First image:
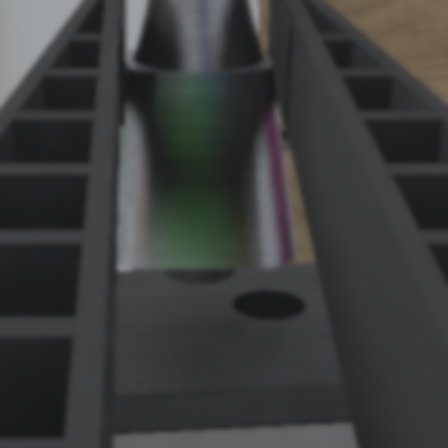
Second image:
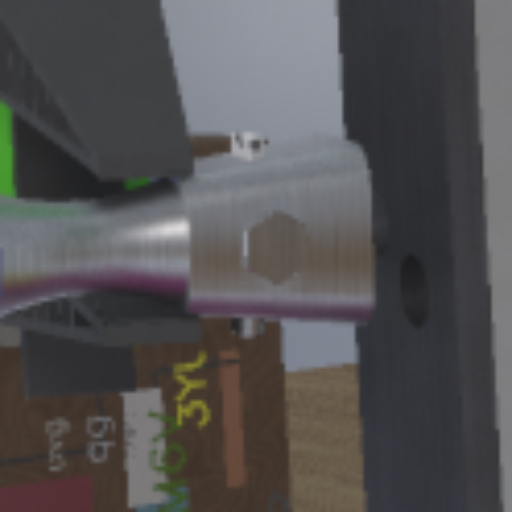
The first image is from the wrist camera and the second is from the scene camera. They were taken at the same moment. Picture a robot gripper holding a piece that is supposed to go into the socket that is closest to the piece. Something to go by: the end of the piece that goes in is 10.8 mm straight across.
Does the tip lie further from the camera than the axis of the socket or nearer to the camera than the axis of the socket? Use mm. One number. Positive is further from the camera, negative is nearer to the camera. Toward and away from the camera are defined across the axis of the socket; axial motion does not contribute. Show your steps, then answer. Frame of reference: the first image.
The first image: tip at (199, 270), socket at (269, 304)
The second image: tip at (375, 224), socket at (414, 291)
Let g be the gap along the axis, d the offset away from the first image's camera, and s the offset to the right in the first image
s ≈ -10.5 mm
In the first image it looks 4.6 mm out along the axis: 0.91 g + 0.4 d + 0.01 s = 4.6
In the second image it looks 4.7 mm out along the axis: 0.93 g - 0.36 d + 0.1 s = 4.7
Solving: g = 5.7 mm, d = -1.2 mm
So: -1.2
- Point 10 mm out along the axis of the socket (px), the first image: (269, 241)
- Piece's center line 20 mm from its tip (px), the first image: (198, 141)
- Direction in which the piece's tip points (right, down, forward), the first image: [0.01, 0.98, 0.19]
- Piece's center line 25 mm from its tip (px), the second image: (218, 236)
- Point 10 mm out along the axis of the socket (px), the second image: (352, 296)
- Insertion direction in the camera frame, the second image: [0.97, -0.05, 0.22]
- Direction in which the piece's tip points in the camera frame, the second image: [0.97, -0.05, 0.22]
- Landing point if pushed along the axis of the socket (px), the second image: (410, 221)
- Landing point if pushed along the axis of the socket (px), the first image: (199, 306)
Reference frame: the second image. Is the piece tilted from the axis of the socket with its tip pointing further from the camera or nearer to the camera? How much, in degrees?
0°
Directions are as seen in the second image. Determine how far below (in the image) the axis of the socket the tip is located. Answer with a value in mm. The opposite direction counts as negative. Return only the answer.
-10.4
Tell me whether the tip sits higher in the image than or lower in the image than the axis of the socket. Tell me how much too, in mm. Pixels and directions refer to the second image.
10.4 mm higher
